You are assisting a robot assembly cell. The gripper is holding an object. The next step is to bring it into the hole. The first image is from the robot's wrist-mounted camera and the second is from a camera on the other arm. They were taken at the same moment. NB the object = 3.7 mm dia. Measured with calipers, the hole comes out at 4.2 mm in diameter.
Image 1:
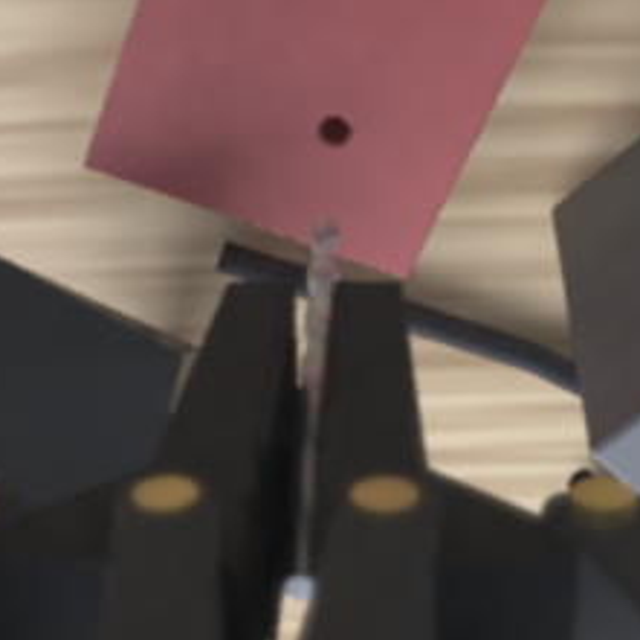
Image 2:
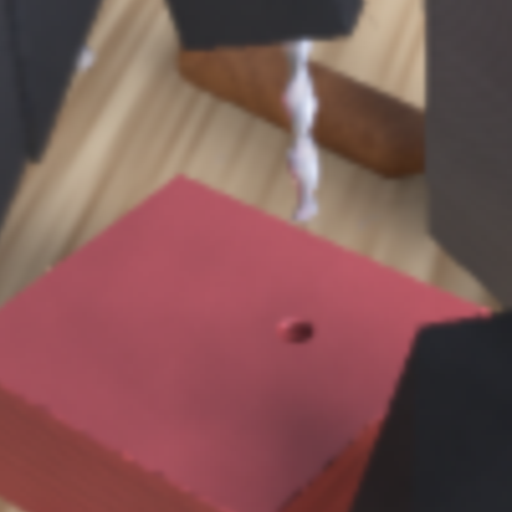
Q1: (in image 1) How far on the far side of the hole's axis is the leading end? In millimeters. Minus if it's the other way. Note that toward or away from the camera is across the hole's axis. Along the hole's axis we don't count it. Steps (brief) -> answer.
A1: Image 1: leading end at [327, 225], hole at [335, 131]
Image 2: leading end at [305, 214], hole at [295, 330]
Let g be the gap along the axis, d the offset away from image 1's camera, and s the offset to the right in image 1
s ≈ 0.0 mm
In image 1 it looks 11.2 mm out along the axis: 0.47 g + 0.88 d = 11.2
In image 2 it looks 13.9 mm out along the axis: 0.75 g - 0.26 d + 0.61 s = 13.9
Solving: g = 19.4 mm, d = 2.4 mm
=> 2.4
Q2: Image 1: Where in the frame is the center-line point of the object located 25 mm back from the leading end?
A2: [318, 349]
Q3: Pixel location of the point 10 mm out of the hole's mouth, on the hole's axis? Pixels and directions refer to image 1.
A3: [332, 169]
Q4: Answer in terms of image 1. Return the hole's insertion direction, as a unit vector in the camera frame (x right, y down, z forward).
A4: [0.00, -0.61, 0.79]
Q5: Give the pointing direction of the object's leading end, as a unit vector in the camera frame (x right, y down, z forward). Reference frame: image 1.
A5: [0.00, -0.61, 0.79]
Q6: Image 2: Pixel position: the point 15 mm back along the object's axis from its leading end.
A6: [298, 112]
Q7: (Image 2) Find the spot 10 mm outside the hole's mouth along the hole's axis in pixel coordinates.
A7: [291, 270]
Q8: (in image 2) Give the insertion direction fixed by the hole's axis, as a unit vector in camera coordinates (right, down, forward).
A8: [-0.01, 0.89, 0.45]
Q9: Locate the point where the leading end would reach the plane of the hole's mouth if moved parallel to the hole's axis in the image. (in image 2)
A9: [313, 334]
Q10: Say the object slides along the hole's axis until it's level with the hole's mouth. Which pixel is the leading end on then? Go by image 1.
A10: [333, 147]
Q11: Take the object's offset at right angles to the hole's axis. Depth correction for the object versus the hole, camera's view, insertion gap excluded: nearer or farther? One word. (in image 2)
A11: farther
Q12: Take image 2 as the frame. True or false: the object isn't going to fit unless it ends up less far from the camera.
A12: False
